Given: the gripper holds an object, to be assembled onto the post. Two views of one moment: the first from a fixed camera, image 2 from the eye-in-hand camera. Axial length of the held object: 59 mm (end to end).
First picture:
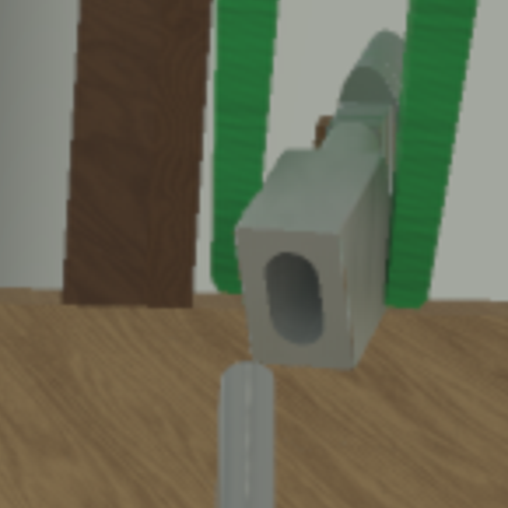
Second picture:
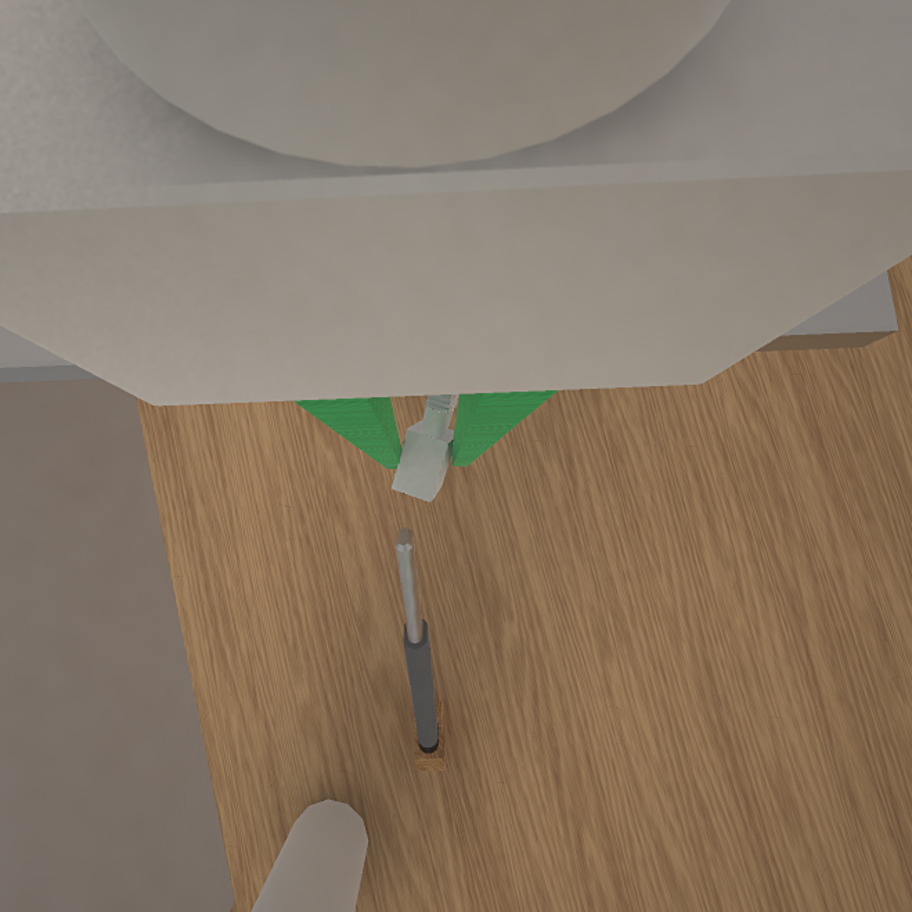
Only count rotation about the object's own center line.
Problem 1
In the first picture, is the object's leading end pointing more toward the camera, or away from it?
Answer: Toward

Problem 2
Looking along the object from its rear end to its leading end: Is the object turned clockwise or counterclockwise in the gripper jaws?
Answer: Clockwise
